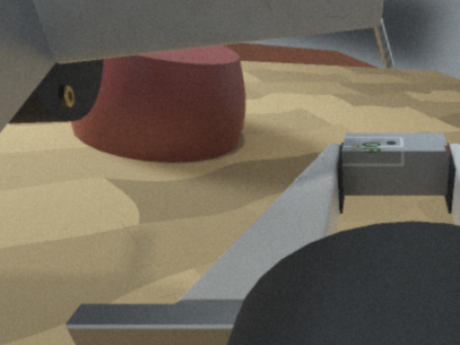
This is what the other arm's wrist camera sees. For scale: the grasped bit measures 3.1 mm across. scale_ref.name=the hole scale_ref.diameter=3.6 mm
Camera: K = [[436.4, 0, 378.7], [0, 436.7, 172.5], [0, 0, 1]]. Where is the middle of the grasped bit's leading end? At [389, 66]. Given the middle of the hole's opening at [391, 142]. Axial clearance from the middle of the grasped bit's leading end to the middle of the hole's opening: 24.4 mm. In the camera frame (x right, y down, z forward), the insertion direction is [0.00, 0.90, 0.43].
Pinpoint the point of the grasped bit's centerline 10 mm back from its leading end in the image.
[381, 36]

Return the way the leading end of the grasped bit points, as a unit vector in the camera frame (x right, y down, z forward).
[0.25, 0.73, 0.64]

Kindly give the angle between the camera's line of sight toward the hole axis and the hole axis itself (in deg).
68.3°

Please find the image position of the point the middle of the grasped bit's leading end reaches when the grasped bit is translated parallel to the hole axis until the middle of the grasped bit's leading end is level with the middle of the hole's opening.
[388, 140]

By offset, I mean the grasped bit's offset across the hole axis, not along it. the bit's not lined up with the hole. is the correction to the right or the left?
to the right

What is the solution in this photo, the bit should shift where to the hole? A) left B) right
B

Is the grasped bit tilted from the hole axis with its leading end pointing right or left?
Right

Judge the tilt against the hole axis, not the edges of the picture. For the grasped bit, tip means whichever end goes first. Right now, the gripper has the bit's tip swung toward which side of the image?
Right

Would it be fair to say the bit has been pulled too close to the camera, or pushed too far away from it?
pushed

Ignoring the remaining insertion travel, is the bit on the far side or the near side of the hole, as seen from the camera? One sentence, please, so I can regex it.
It is on the far side.

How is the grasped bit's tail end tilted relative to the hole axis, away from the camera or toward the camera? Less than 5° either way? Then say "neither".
Toward

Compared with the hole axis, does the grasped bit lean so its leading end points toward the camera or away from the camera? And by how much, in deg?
Away, 16.1°

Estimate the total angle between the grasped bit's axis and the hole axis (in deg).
21.4°
